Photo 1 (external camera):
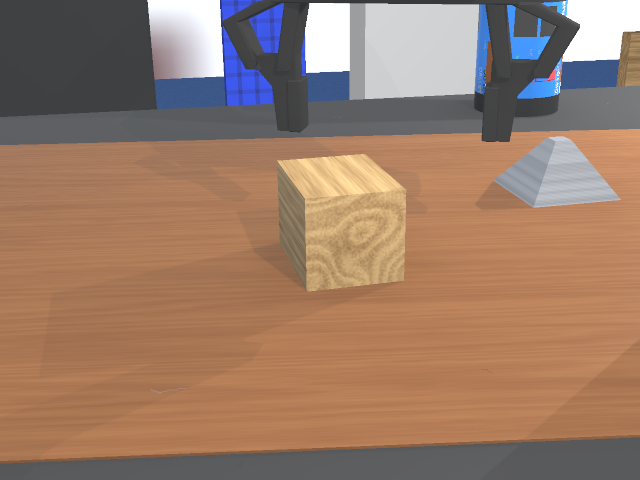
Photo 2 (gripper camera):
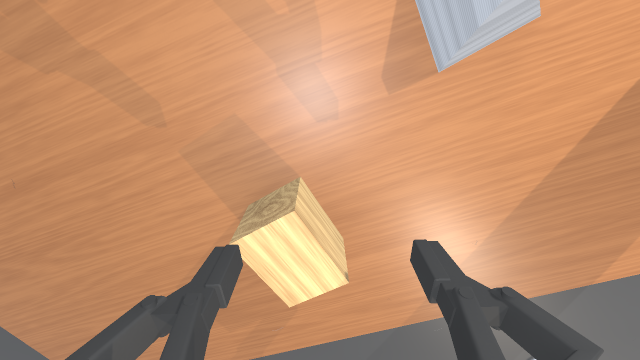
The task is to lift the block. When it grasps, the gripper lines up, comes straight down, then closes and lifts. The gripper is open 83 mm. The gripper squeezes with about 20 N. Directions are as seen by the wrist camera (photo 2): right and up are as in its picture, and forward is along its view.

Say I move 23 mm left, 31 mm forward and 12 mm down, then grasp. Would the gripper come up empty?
No

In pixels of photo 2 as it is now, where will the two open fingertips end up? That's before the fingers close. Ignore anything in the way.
[221, 257] and [354, 254]

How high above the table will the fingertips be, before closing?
33 mm

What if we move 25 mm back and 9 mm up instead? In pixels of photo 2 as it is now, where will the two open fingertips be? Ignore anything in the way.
[220, 251] and [436, 246]

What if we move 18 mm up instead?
[241, 217] and [411, 212]
